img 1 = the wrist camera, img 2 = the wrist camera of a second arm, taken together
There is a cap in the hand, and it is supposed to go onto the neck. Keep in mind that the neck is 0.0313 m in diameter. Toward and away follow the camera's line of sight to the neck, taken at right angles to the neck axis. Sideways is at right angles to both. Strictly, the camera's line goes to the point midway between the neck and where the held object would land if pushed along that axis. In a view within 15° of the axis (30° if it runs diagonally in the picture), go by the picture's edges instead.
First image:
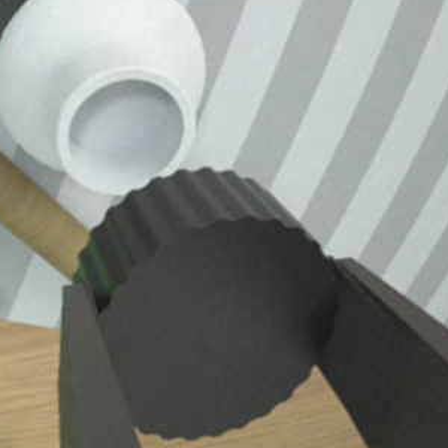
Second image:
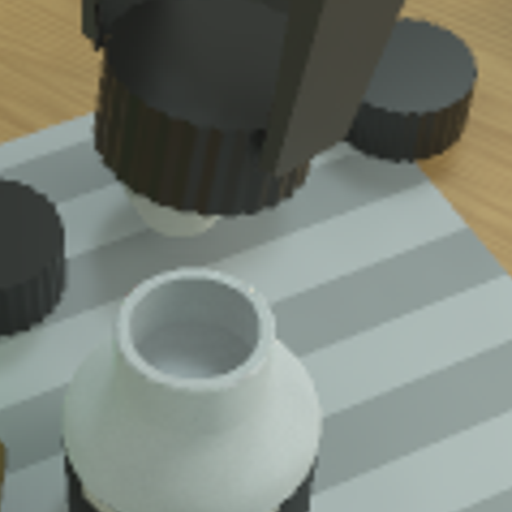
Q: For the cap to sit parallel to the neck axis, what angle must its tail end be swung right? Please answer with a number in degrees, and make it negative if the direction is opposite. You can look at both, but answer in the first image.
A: -5
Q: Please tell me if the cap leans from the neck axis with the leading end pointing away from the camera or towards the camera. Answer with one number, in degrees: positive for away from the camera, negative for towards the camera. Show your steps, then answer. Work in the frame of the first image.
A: Leading end at [186, 277]
10 mm back along its center line: [205, 311]
If it were straight, that would be at [202, 320]
The difference has a component of 6.6 px towards the camera
At about 4.64 px/mm, that's 6.6 / 4.64 = 1.4 mm
Its tail end leans asin(1.4 / 10) = 8° that way, so its leading end points away from the camera
Answer: 8
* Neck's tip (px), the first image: [126, 134]
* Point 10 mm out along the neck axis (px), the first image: [137, 158]
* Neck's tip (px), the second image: [194, 327]
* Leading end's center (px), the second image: [202, 144]
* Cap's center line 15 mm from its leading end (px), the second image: [217, 70]
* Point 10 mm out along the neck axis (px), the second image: [196, 292]
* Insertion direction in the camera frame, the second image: [0.01, 0.57, 0.82]
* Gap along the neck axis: 47.7 mm
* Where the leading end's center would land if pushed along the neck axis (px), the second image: [195, 326]
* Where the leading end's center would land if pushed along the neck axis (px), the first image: [127, 134]
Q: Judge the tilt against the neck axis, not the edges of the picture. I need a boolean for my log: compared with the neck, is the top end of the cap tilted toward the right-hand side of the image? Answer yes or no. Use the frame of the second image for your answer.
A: yes
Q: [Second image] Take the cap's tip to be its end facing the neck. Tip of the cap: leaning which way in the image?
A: Left
